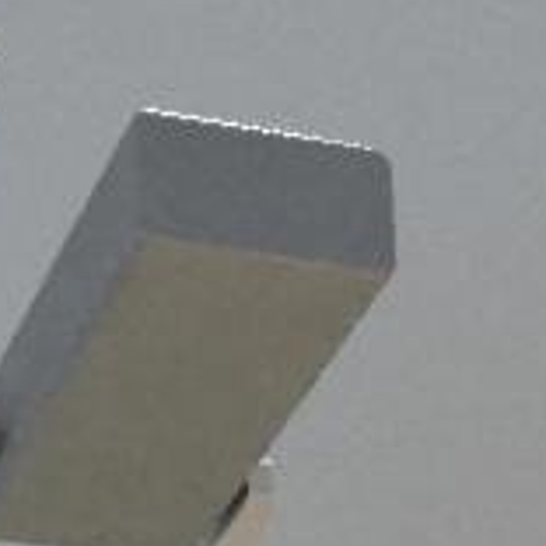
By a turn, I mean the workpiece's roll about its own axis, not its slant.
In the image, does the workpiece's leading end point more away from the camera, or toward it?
toward
